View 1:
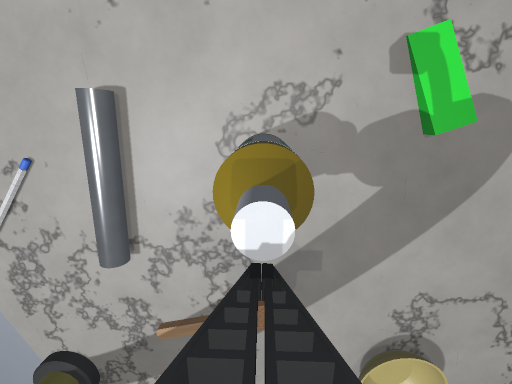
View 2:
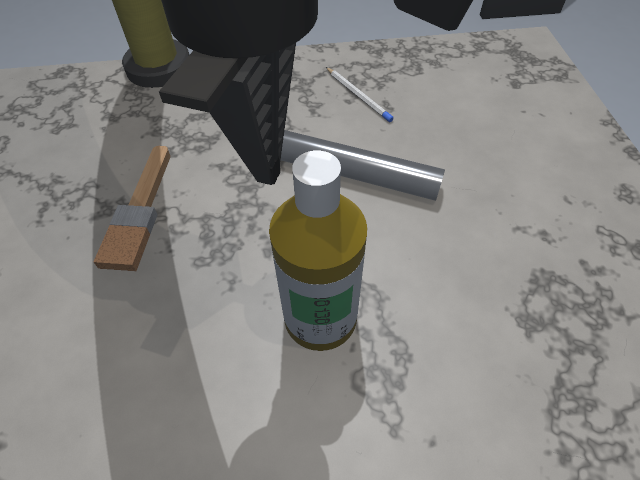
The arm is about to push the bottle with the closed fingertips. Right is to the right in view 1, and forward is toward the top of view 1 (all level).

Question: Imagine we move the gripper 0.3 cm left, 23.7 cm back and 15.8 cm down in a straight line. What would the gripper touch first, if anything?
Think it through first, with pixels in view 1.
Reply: Path of the gripper's tip: (261, 273) to (259, 356)
Height above the table: 17.4 cm to 1.6 cm
Nothing is in the way.
Answer: Nothing
